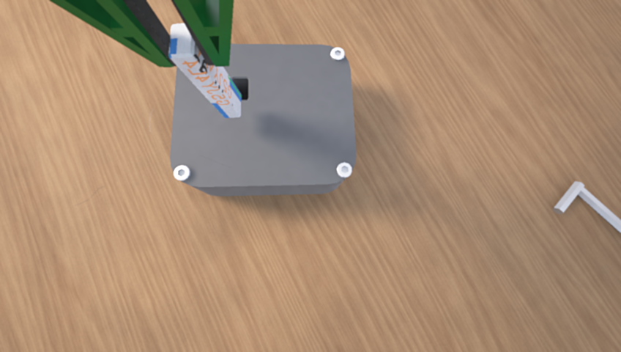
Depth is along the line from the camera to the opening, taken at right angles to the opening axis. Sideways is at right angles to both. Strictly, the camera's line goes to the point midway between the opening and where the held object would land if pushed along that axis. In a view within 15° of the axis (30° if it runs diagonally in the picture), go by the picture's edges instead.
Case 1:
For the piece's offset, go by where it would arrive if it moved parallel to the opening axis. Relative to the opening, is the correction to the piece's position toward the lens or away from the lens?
Away from the lens

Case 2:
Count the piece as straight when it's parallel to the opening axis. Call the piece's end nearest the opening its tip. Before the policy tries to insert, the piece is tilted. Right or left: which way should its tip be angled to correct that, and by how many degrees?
Left, 7 degrees

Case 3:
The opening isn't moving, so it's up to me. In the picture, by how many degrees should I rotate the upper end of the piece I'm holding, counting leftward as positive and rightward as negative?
-7°

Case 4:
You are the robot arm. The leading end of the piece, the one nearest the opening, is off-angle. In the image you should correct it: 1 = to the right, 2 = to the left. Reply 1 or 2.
2

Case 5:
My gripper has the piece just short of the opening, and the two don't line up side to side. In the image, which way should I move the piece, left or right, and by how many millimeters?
Right, 5.3 mm

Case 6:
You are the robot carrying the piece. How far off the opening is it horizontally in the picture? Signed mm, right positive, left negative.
-5.3 mm

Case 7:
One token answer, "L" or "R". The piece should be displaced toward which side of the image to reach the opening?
R
